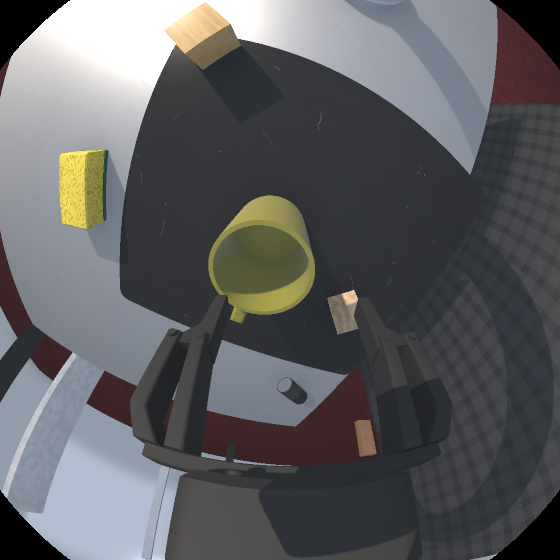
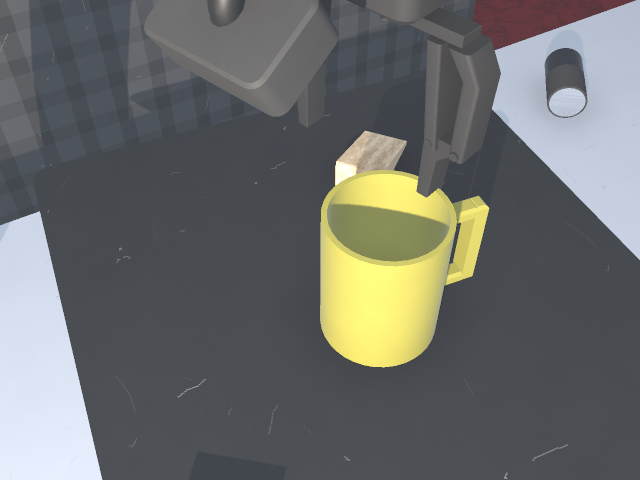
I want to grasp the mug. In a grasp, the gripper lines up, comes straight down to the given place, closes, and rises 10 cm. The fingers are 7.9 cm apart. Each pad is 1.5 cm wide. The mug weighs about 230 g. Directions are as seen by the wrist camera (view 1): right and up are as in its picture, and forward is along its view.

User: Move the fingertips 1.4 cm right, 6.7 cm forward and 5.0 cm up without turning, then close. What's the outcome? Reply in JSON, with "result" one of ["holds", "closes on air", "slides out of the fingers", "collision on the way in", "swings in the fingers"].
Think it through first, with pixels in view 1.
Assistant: Open fingertips: (260, 242) and (345, 244)
Their height above the table: 4.4 cm
Way in: clear.
The fingers overlap it by 5.4 cm from their tips.
Width at the pads: 0.6 cm
Once gripped, the pads press on it about 5° from head-on.
Weight: about 230 g
Center of mass: (264, 249), 4.0 cm horizontally from the middle of where it's gripped
The pads can hold that.
Answer: {"result": "holds"}

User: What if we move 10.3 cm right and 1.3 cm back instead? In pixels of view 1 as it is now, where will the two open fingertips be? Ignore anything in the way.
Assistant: (397, 305) and (478, 302)

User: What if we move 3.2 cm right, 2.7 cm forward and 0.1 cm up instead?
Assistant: (280, 299) and (381, 300)

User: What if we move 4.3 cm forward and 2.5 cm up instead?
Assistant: (241, 267) and (338, 269)

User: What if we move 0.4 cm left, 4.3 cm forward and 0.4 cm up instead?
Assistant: (236, 293) and (333, 295)

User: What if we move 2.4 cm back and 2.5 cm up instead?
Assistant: (217, 260) and (371, 264)

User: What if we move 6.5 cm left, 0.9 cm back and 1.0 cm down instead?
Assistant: (136, 317) and (249, 326)

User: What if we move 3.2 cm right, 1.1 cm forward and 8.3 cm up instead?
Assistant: (281, 183) and (386, 192)

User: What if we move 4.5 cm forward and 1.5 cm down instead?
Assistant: (241, 316) and (337, 318)
